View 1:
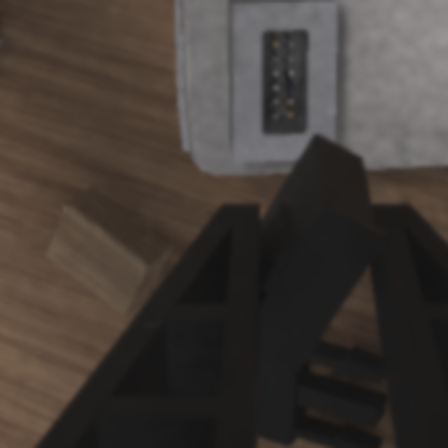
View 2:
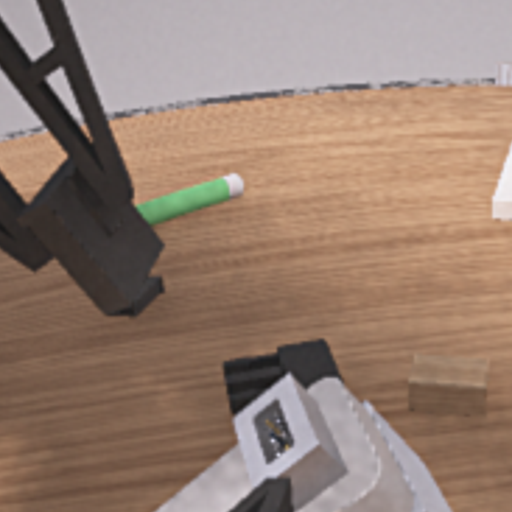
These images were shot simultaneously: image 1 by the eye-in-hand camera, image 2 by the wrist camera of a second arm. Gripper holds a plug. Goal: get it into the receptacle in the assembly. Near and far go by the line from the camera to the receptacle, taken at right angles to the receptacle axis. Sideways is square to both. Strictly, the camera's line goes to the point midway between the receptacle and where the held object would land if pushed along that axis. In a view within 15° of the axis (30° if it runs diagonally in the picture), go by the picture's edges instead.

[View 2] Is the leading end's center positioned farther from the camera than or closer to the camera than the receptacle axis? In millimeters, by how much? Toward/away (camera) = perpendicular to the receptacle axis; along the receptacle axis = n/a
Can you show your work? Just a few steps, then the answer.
View 2: leading end at [135, 279], receptacle at [272, 430]
View 1: leading end at [305, 201], receptacle at [284, 83]
Let g be the gap along the axis, d the offset away from view 2's camera, and s the offset downward in view 2
s ≈ -3.1 mm
In view 2 it looks 38.2 mm out along the axis: 0.83 g + 0.55 d + 0.01 s = 38.2
In view 1 it looks 15.2 mm out along the axis: 0.34 g + 0.94 d + 0.07 s = 15.2
Solving: g = 46.3 mm, d = -0.3 mm
Answer: 0.3 mm closer
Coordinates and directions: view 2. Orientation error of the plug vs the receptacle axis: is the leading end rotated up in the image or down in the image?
down
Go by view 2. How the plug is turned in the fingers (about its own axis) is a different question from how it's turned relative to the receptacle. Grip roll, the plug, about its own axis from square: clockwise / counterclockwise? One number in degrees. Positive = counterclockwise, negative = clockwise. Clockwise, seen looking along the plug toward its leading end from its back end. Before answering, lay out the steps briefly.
Across its leading end, its midline runs from [121, 285] to [150, 273]
Square in the fingers, that would run from [119, 291] to [151, 268]
So it's rolled about 30° clockwise
Answer: -30
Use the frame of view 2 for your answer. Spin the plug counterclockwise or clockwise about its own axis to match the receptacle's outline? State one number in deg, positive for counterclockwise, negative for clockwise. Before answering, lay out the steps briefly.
Across its leading end, its midline runs from [121, 285] to [150, 273]
Matched to the receptacle, that would run from [119, 291] to [151, 268]
So it's rolled about 30° clockwise
Answer: 30
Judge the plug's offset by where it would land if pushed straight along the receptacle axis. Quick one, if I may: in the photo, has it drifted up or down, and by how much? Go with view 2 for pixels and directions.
Up, 3.1 mm
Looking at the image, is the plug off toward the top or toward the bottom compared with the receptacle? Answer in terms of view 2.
It's off toward the top of the image.
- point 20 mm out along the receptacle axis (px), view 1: [301, 125]
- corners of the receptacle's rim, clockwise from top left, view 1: [261, 30], [308, 29], [307, 133], [261, 135]
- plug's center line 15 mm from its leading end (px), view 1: [308, 252]
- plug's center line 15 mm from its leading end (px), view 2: [87, 220]
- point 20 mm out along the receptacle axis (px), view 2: [212, 374]
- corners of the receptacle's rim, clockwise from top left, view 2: [251, 417], [277, 396], [295, 444], [267, 466]
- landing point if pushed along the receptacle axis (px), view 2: [282, 420]
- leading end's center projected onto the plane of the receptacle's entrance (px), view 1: [266, 87]
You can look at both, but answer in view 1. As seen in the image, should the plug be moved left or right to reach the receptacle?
Right
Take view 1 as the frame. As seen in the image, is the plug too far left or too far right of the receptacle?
Too far left
